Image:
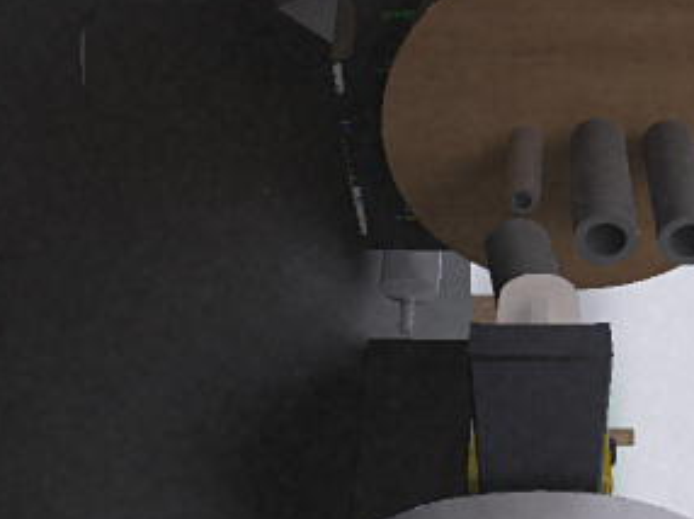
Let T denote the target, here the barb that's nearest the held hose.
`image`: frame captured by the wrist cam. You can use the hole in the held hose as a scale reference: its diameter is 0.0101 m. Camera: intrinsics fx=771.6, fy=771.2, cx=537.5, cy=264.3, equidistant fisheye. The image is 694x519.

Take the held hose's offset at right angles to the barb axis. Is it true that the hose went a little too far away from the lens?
Yes

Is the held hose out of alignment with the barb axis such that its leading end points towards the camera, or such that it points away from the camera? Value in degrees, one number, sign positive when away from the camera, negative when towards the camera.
0
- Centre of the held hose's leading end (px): (516, 243)
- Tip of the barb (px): (521, 201)
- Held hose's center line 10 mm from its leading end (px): (523, 270)
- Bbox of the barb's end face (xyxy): [506, 189, 536, 213]
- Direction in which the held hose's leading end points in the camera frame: [-0.18, -0.65, 0.74]
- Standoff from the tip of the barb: 12.4 mm
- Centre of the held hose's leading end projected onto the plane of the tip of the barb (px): (518, 212)
